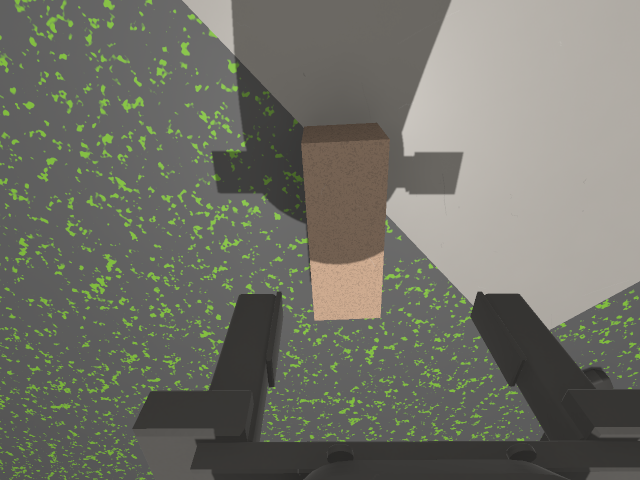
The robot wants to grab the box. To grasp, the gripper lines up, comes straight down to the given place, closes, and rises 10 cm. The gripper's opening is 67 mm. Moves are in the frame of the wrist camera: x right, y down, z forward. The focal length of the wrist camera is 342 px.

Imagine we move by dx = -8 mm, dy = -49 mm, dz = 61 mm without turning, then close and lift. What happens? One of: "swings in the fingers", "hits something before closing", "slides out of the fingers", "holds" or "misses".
holds
